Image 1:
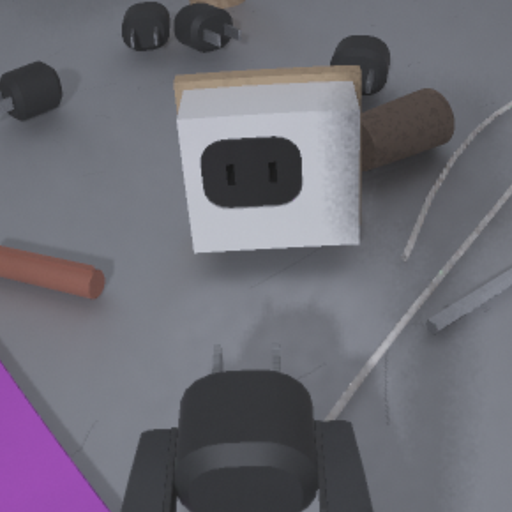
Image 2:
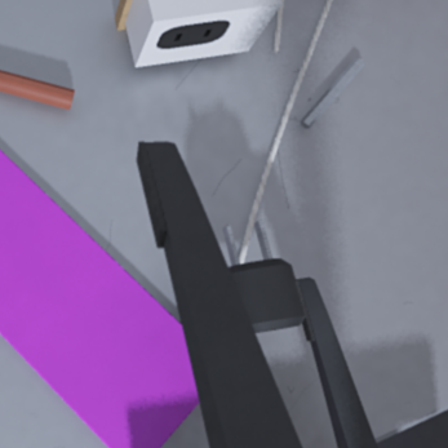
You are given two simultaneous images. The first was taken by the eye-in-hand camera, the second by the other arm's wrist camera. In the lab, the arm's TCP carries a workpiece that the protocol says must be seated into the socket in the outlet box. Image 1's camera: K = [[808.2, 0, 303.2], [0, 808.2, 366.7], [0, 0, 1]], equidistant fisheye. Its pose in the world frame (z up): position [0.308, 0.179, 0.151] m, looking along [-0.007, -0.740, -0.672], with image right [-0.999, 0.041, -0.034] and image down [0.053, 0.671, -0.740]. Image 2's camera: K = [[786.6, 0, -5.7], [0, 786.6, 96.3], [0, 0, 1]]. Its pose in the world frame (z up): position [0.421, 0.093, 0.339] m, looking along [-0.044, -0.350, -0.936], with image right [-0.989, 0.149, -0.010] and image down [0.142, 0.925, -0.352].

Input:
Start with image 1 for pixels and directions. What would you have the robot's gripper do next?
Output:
It's lined up and straight, so slide it straight in.
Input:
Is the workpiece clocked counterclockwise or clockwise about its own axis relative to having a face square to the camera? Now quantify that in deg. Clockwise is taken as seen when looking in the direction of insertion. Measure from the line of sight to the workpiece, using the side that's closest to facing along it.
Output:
5° counterclockwise
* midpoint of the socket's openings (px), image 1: (251,173)
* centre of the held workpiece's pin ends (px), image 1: (247,352)
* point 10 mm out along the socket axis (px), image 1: (251,190)
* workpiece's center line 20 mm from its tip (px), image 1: (246,418)
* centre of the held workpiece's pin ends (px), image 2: (241,223)
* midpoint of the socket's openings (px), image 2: (192,35)
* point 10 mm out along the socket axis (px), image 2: (198,56)
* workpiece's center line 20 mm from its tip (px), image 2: (255,275)
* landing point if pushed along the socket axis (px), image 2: (192,35)
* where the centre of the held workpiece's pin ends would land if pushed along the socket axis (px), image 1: (251,174)
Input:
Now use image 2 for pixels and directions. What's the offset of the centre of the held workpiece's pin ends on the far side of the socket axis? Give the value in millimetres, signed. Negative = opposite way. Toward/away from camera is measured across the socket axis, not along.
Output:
0.1
